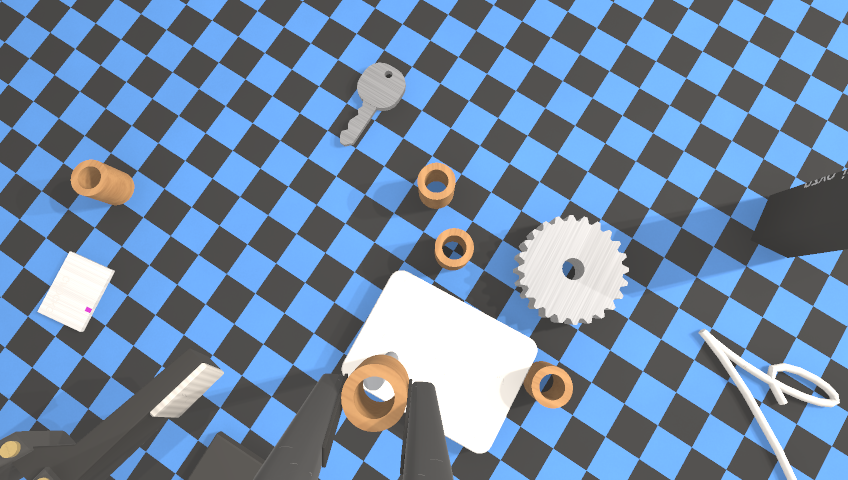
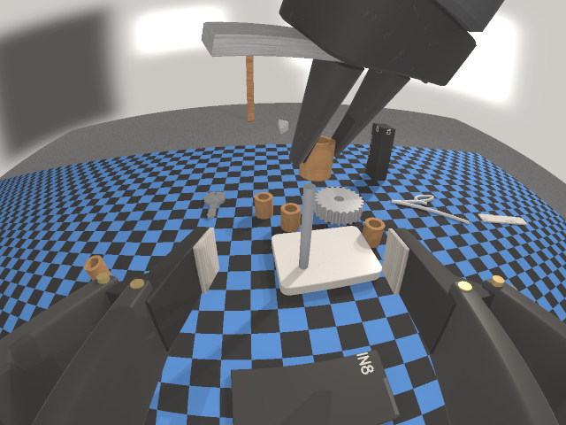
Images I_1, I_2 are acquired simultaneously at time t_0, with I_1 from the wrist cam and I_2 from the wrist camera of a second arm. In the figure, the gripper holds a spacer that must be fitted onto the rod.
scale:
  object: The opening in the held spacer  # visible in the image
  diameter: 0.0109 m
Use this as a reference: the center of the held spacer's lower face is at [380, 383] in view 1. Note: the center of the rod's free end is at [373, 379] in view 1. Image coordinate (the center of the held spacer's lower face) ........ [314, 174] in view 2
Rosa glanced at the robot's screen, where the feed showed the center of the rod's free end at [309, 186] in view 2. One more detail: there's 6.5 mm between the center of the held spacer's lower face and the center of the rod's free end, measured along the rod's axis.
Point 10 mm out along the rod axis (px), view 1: [368, 384]
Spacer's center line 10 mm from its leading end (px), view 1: [377, 390]
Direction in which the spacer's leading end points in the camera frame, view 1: [0.00, 0.11, 0.99]
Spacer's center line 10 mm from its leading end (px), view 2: [316, 157]
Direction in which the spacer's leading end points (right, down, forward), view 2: [-0.05, 0.83, 0.56]
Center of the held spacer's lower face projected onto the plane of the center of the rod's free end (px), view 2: [314, 184]
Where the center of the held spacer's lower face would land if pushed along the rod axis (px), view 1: [383, 380]

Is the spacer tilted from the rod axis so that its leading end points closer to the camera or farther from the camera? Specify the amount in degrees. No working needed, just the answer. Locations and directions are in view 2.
0°

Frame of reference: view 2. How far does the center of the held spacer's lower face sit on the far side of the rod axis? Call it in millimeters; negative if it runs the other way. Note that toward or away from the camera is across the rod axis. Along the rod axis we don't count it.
+2

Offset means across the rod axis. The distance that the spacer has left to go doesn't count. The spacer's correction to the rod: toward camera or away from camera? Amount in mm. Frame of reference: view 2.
Toward camera, 2 mm.

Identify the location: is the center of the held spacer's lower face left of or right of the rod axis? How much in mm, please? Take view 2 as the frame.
2 mm right

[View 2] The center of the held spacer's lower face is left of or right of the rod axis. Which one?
Right

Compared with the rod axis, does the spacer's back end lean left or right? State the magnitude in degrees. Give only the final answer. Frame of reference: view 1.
1° right
